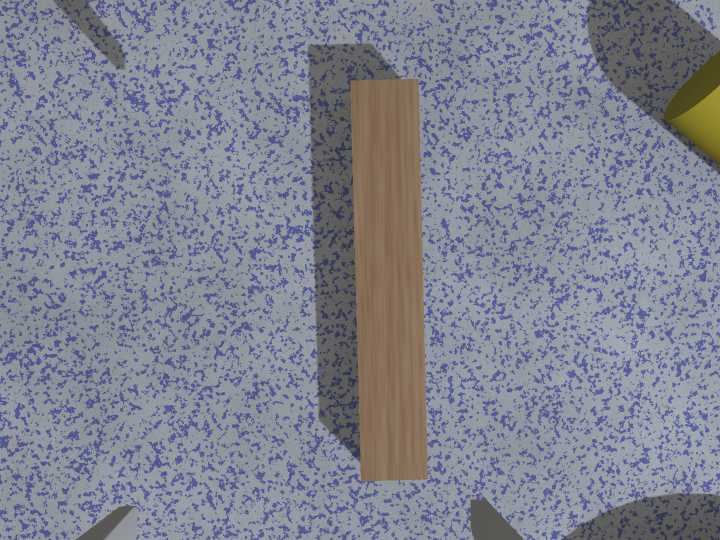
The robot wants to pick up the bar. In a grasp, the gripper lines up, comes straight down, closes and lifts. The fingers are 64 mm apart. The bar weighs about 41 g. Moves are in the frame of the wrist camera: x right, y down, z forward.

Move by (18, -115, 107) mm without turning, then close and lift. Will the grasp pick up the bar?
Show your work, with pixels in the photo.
Open fingertips: (296, 96) and (463, 94)
Their height above the table: 8 mm
Way in: clear.
The fingers overlap it by 10 mm from their tips.
Width at the pads: 24 mm
Once gripped, the pads press on it head-on.
Weight: about 41 g
Center of mass: (387, 280), 72 mm horizontally from the middle of where it's gripped
The pads can hold that.
Answer: Yes

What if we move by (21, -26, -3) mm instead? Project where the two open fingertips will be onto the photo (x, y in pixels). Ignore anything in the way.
(244, 390) and (585, 384)

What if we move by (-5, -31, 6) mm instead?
(124, 354) and (439, 349)

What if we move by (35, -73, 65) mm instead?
(335, 188) and (542, 185)

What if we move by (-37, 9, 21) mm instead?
(15, 519) and (294, 513)

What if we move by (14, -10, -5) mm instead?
(202, 480) and (550, 473)

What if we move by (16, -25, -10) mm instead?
(209, 401) and (575, 395)

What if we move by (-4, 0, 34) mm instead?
(176, 460) and (430, 455)
